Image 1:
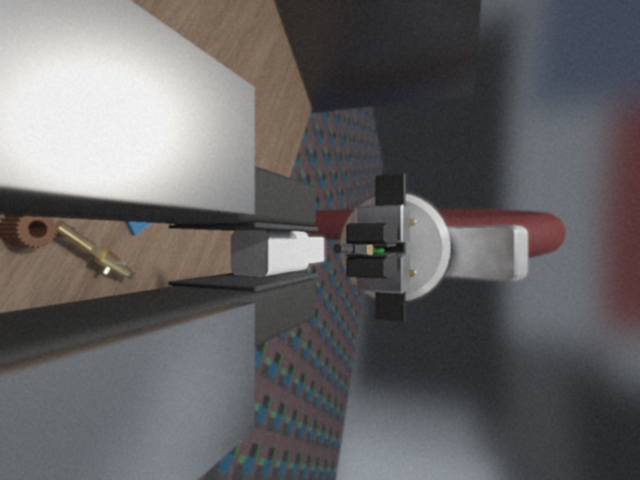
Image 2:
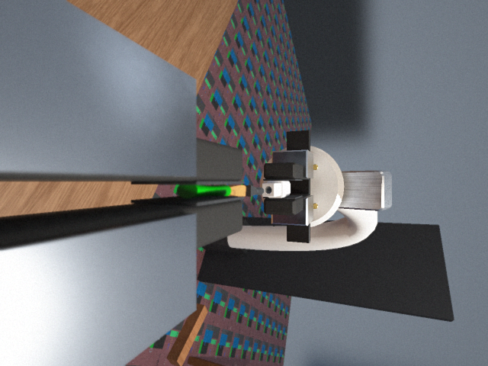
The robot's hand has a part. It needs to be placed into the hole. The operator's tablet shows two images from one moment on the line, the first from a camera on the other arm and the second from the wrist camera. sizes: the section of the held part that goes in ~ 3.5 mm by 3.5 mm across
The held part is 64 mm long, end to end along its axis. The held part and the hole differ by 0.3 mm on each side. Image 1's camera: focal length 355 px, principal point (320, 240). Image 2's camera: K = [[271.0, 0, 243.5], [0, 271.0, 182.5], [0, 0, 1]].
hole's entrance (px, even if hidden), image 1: (313, 249)
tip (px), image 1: (337, 248)
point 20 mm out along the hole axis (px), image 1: (335, 248)
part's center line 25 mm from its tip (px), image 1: (356, 249)
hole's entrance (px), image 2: (268, 190)
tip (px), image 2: (260, 191)
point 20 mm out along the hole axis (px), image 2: (257, 191)
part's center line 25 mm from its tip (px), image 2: (241, 190)
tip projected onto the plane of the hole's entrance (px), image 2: (270, 189)
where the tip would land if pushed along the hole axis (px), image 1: (317, 249)
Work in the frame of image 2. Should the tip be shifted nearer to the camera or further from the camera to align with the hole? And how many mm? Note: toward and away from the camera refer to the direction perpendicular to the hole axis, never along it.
further, 1.3 mm
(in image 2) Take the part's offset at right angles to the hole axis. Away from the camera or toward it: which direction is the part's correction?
Away from the camera.
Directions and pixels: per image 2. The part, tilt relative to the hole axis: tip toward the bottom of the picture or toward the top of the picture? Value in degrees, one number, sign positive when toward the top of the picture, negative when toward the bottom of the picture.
-2.3
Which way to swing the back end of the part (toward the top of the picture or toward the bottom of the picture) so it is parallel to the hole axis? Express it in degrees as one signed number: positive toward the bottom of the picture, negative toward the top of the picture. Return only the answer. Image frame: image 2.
+2.3
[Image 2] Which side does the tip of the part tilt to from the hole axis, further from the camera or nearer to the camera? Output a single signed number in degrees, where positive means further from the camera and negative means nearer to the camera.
-0.8
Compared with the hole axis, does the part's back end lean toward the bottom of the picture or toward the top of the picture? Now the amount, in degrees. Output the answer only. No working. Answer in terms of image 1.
down, 2.1°
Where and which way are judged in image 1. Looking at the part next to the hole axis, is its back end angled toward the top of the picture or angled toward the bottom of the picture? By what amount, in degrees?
down, 2.1°
